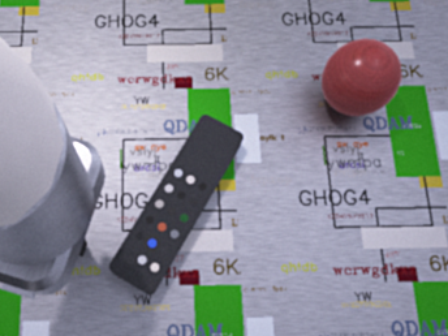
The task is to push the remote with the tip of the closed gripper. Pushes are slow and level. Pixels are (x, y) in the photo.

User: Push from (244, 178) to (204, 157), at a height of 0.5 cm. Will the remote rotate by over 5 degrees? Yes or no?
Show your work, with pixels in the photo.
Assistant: In the photo, it goes mostly left.
The center of mass is at (178, 202).
The push's line passes above the center of mass.
Pushing left, above the center of mass, turns it counterclockwise.
Answer: Yes
